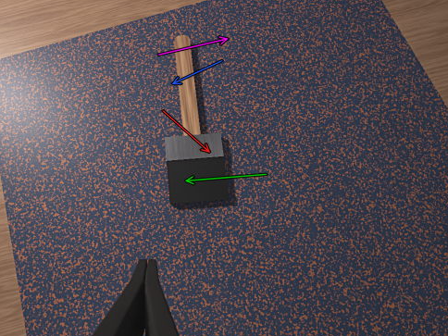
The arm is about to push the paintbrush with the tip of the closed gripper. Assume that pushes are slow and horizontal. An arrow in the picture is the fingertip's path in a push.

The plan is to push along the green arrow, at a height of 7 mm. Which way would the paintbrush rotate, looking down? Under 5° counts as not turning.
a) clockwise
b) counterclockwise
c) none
a
